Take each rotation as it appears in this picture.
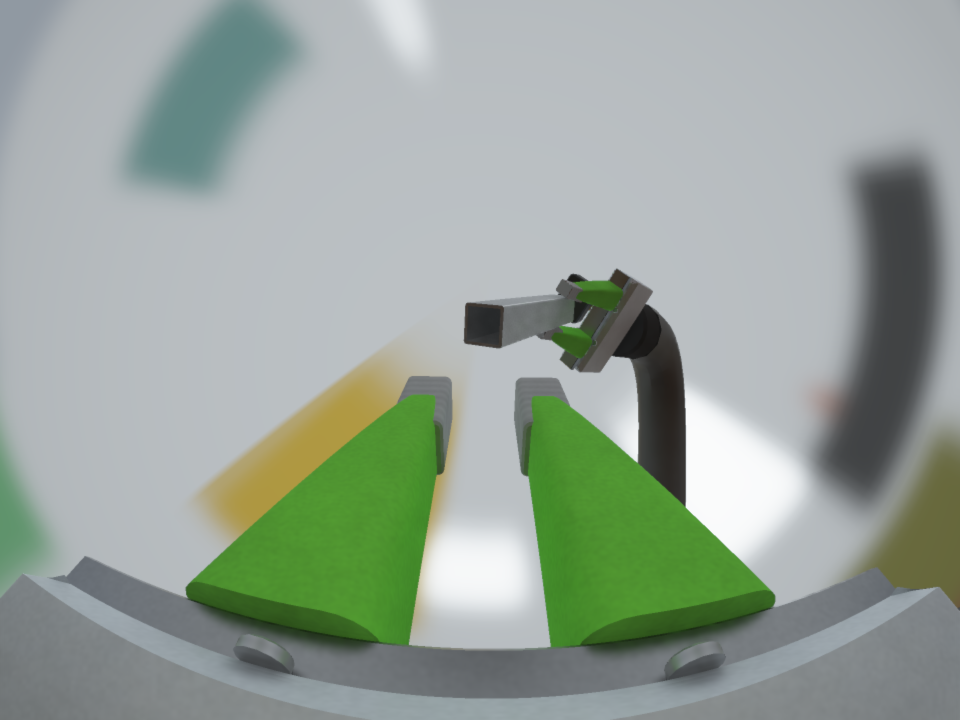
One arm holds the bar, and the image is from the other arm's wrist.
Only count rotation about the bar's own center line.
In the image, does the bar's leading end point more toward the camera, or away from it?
Toward

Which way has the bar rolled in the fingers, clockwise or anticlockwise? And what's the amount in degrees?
Anticlockwise, 27°
